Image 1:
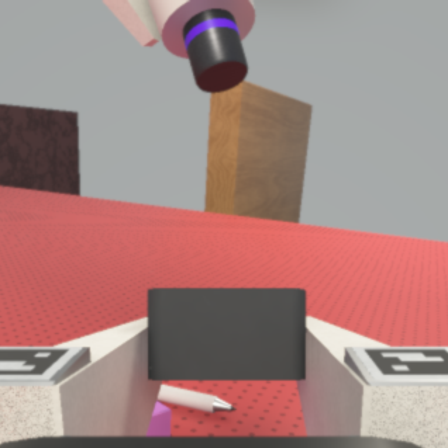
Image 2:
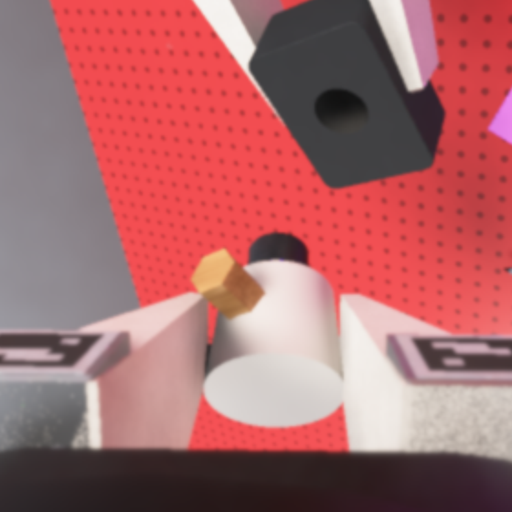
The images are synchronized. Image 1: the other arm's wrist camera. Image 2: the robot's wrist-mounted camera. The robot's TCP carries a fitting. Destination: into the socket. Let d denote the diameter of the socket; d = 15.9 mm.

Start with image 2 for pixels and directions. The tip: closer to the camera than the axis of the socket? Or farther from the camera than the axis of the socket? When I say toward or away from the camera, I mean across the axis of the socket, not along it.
Closer

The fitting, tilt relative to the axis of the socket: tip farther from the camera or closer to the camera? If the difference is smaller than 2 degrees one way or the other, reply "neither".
Farther

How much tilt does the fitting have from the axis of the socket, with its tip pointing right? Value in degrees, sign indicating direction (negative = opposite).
-14

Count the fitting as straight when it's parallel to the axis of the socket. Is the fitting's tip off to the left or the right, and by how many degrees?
The left, 14°
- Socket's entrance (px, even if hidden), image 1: [227, 295]
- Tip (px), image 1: [222, 77]
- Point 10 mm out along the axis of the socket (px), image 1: [227, 259]
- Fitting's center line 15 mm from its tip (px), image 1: [207, 24]
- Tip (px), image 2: [278, 252]
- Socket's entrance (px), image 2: [341, 111]
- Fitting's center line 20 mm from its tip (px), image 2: [276, 319]
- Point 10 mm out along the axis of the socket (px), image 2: [332, 135]
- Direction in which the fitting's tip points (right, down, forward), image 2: [0.01, -0.80, 0.60]
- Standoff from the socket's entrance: 57.0 mm
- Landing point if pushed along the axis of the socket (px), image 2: [336, 98]
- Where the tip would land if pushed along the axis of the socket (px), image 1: [222, 294]
